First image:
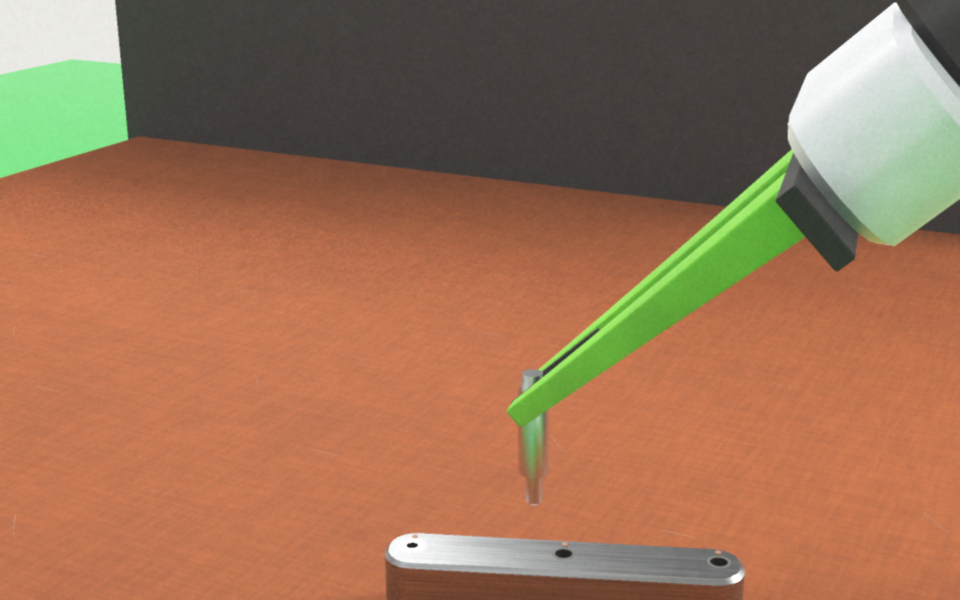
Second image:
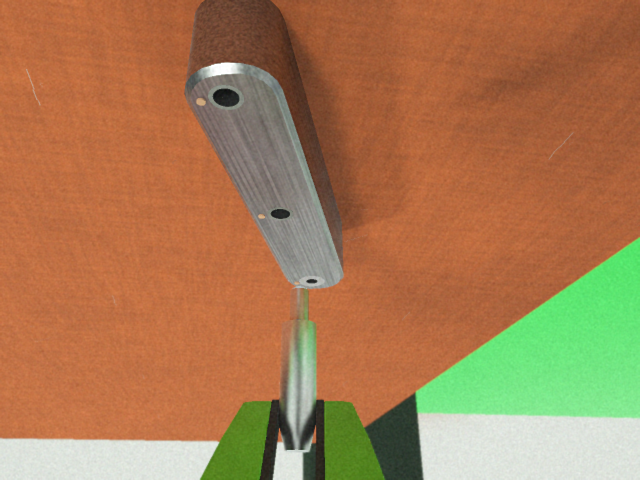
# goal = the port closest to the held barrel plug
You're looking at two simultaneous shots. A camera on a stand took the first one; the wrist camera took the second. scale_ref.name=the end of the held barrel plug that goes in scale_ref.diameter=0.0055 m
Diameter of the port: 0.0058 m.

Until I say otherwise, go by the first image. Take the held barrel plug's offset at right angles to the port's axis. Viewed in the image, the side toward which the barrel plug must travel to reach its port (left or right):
Right
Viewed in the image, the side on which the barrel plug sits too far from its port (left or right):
Left
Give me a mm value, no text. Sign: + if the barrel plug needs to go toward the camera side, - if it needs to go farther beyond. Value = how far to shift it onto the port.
-3.3
